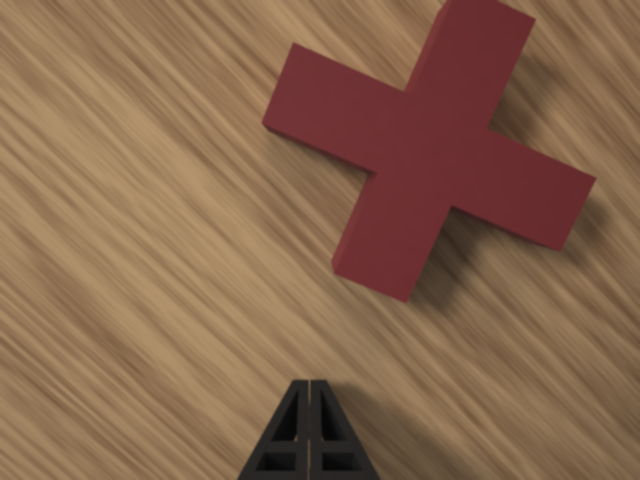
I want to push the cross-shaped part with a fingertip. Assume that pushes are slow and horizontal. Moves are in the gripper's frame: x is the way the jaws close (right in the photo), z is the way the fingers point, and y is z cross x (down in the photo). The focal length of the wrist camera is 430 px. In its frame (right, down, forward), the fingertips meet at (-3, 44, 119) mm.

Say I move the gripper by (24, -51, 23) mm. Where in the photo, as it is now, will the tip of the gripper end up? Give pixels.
(403, 201)

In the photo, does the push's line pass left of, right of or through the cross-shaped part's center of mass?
Through it

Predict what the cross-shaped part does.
It slides along with almost no turn.
